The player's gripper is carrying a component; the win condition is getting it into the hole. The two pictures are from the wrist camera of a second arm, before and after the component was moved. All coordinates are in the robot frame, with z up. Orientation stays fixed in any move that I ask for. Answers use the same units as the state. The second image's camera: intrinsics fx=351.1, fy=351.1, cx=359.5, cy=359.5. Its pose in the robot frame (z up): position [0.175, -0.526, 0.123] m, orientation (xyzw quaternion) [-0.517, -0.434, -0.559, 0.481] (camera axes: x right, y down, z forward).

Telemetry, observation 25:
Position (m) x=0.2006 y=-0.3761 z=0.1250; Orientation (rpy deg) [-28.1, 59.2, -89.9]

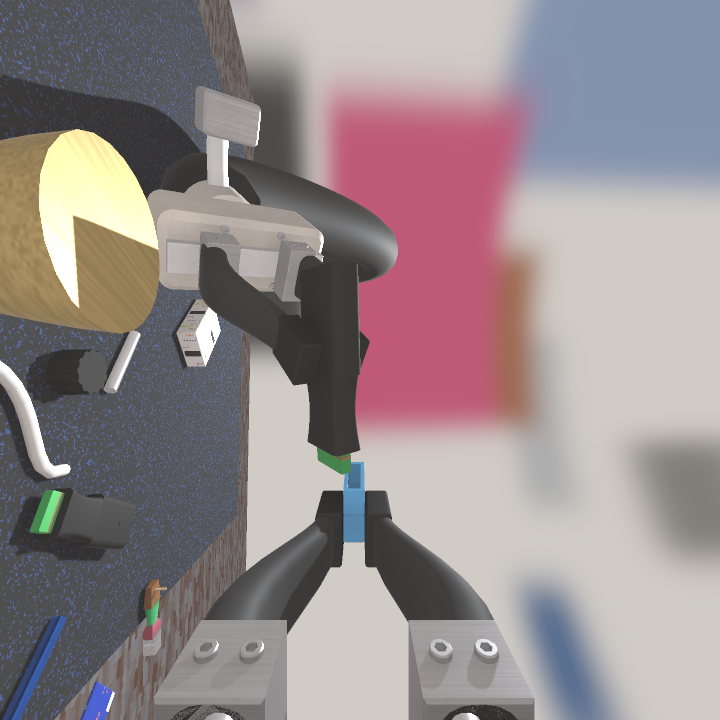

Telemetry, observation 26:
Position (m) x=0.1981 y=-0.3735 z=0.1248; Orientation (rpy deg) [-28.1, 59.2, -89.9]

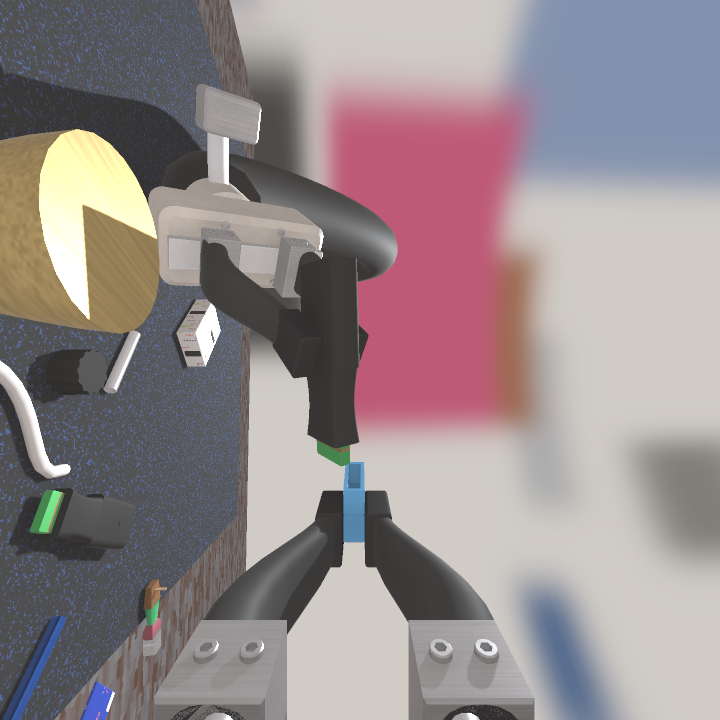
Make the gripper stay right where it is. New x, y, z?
x=0.1981 y=-0.3735 z=0.1248

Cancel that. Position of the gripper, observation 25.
x=0.2006 y=-0.3761 z=0.1250
